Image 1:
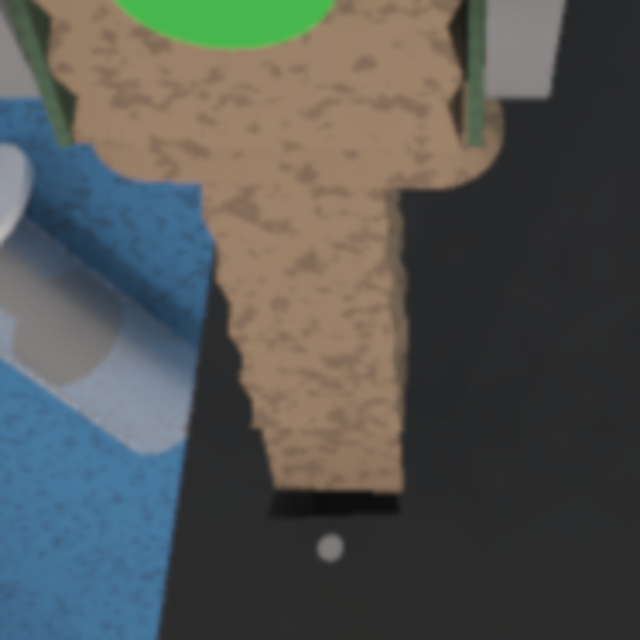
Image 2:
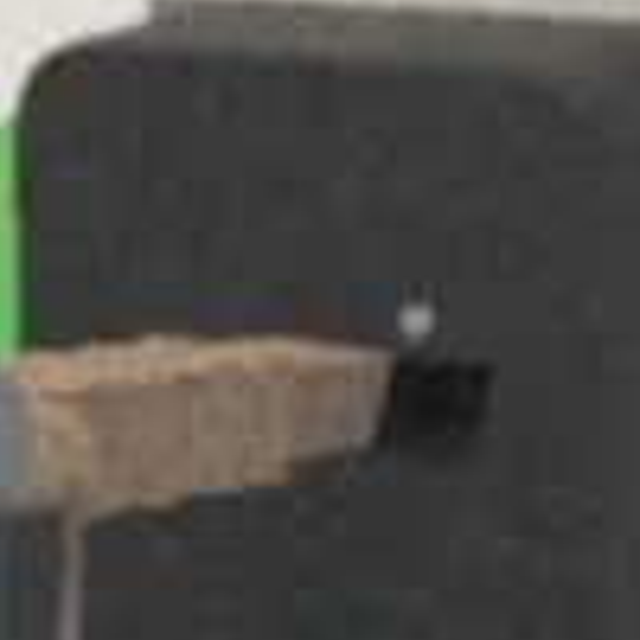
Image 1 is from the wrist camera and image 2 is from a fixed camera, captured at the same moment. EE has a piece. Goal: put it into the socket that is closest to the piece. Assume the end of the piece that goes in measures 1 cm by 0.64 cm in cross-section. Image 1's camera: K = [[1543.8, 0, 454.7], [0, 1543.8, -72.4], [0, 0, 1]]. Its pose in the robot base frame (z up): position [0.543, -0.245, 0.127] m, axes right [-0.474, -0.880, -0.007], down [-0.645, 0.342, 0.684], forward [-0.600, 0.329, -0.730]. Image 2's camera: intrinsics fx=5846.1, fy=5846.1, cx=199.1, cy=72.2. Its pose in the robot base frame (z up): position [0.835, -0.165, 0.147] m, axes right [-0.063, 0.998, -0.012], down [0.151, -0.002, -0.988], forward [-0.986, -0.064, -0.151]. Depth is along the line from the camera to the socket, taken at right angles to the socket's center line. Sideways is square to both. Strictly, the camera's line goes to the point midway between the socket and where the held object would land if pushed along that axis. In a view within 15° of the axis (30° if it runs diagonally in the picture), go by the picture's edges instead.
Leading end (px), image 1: (342, 451)
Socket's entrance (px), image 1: (336, 474)
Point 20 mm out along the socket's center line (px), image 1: (298, 348)
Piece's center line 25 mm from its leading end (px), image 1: (322, 304)
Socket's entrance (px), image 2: (418, 413)
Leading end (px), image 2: (330, 392)
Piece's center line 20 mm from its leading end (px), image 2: (173, 416)
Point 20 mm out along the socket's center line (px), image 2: (292, 470)
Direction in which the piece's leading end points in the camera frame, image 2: [0.53, -0.03, 0.85]
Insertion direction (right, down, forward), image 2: [0.45, -0.14, 0.88]
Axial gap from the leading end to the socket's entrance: 9.6 mm
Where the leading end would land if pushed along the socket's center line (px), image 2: (389, 366)
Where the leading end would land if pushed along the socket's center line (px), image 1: (358, 508)
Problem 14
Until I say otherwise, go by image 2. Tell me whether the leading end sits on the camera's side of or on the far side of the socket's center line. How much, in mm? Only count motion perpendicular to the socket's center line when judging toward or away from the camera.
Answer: 0.5 mm to the far side
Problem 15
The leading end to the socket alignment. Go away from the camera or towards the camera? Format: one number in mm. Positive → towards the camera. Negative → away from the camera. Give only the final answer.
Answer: 0.5
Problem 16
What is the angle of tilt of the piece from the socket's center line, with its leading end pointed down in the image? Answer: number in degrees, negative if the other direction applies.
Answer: 8
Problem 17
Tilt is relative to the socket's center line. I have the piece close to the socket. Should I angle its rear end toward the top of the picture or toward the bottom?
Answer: Bottom
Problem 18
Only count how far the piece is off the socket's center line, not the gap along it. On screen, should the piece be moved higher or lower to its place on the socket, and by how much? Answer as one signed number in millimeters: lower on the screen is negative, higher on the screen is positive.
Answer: -3.8 mm
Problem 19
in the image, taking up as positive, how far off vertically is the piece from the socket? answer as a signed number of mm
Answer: +3.8 mm
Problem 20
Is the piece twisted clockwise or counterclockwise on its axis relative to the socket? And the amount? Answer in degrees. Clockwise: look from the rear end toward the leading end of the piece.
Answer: 2° clockwise
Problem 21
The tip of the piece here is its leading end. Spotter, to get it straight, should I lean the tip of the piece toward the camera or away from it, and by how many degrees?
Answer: Away from the camera, 2°
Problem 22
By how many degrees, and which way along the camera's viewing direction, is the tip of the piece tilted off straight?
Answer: 2° toward the camera
